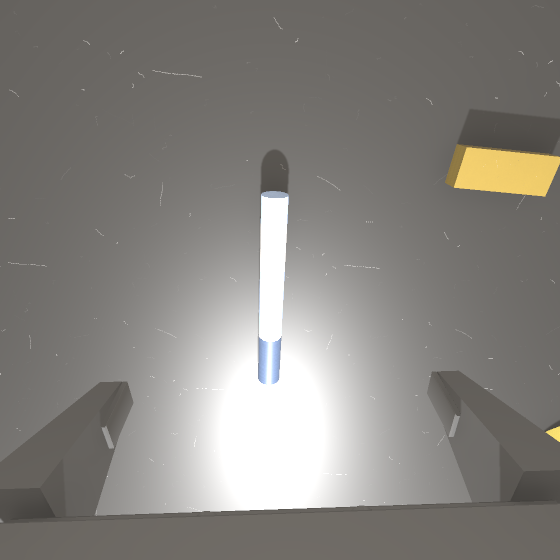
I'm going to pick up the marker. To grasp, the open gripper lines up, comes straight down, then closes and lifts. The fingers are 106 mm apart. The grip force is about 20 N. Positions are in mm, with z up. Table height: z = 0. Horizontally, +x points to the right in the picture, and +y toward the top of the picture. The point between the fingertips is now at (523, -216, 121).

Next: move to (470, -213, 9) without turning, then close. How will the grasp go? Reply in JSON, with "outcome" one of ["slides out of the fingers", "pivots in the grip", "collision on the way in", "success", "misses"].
{"outcome": "collision on the way in"}

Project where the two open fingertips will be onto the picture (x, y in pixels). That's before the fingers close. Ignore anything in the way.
(105, 254) and (276, 249)

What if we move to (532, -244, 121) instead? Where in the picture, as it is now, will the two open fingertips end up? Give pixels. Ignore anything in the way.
(166, 443) and (436, 434)
